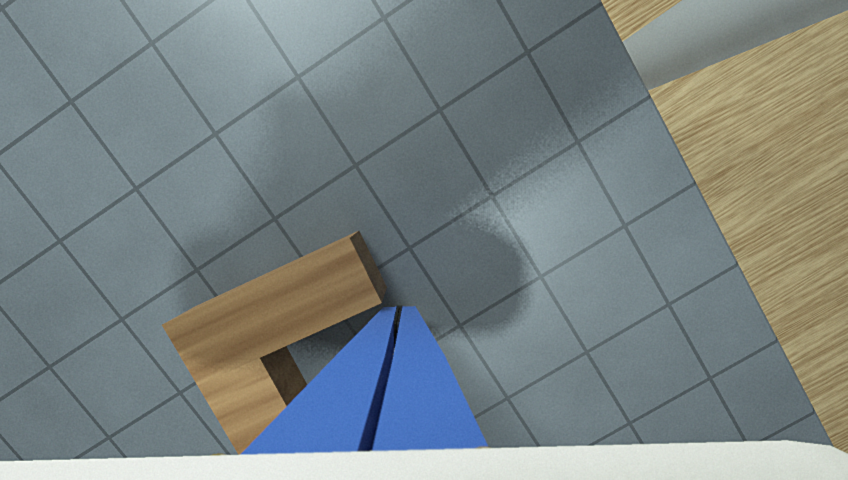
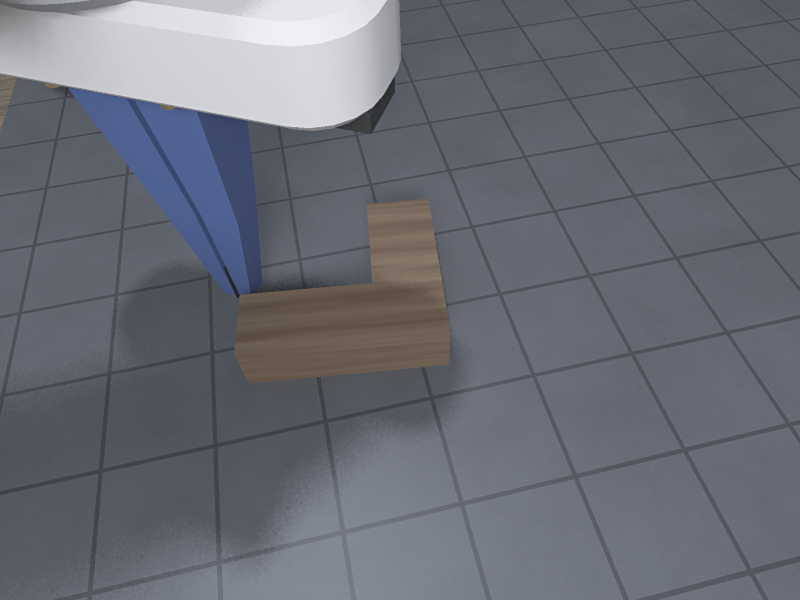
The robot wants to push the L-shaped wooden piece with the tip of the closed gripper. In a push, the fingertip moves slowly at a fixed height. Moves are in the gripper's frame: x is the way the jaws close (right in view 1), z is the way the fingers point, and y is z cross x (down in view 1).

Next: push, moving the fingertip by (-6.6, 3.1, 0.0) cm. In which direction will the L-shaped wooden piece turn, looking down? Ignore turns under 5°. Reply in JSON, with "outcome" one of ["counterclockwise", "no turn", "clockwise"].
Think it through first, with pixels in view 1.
The push goes from (400, 316) to (240, 393).
In view 1, it goes mostly left.
The center of mass is at (276, 341).
The push's line passes below the center of mass.
Pushing left, below the center of mass, turns it clockwise.
Answer: {"outcome": "clockwise"}

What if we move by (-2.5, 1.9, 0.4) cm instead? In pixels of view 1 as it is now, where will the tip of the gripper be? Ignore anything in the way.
(342, 358)

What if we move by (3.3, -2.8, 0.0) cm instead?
(483, 244)

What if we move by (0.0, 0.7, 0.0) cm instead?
(400, 333)

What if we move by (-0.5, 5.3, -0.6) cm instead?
(391, 448)

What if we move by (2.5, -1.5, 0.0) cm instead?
(463, 277)

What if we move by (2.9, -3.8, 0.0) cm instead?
(471, 218)
